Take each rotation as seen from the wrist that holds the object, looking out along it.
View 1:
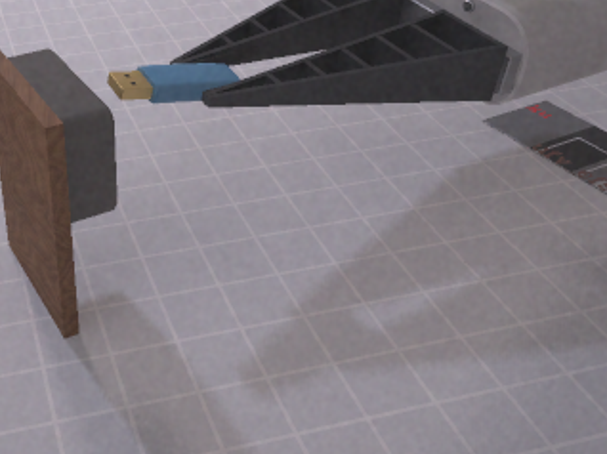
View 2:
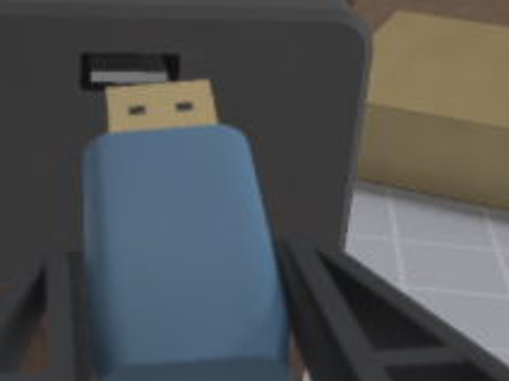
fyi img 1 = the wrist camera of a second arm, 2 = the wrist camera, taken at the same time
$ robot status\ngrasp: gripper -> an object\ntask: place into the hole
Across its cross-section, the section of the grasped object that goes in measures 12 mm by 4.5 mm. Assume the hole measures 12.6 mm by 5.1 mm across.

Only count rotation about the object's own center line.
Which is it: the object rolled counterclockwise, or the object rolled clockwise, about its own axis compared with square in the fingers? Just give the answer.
counterclockwise
